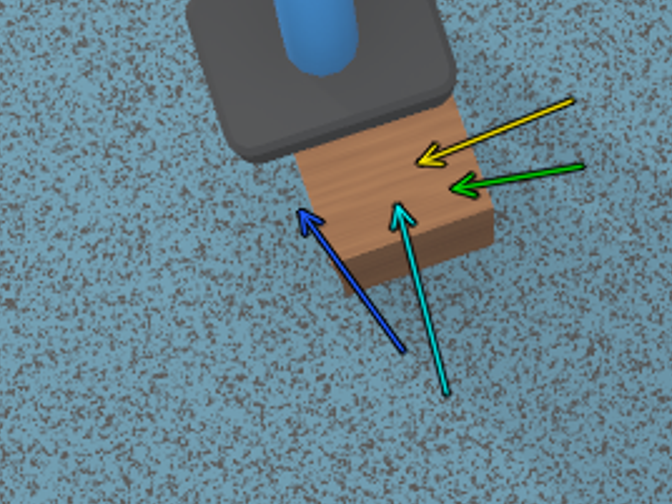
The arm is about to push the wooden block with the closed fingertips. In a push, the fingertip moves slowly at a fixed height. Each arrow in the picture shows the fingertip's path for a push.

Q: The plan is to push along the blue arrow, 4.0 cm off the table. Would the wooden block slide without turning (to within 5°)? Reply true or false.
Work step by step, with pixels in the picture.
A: The push goes from (403, 350) to (301, 212).
In the picture, it goes mostly up.
The center of mass is at (392, 183). Projected to the push's height, it's at (388, 167).
The push's line passes left of the center of mass.
Pushing up, left of the center of mass, turns it clockwise.
Answer: false
